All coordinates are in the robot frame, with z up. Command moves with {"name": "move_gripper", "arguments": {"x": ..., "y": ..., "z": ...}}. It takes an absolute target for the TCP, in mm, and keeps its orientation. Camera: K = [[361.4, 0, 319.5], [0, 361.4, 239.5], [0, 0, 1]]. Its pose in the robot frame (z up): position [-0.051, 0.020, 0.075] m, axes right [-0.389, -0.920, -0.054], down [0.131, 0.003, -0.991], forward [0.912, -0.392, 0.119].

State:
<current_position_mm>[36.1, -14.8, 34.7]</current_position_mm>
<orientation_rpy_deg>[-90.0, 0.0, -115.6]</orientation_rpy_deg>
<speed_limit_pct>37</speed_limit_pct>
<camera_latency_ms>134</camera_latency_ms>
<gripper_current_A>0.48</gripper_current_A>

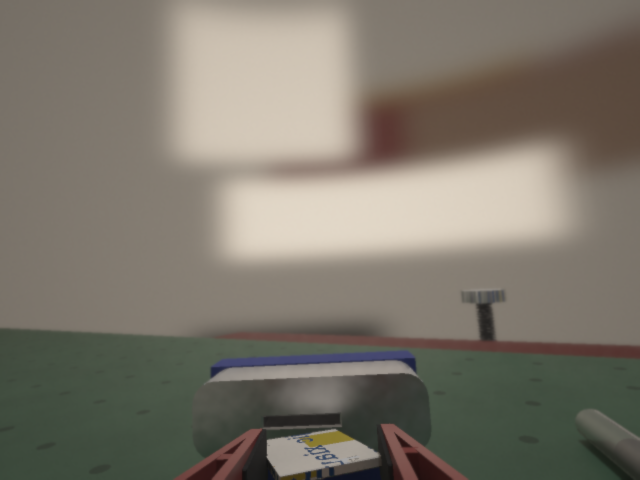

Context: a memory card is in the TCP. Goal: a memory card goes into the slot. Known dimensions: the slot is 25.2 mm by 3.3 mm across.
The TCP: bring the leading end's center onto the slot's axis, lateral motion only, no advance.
{"name": "move_gripper", "arguments": {"x": 36.0, "y": -15.0, "z": 35.5}}
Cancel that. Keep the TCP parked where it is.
{"name": "move_gripper", "arguments": {"x": 36.1, "y": -14.8, "z": 34.7}}
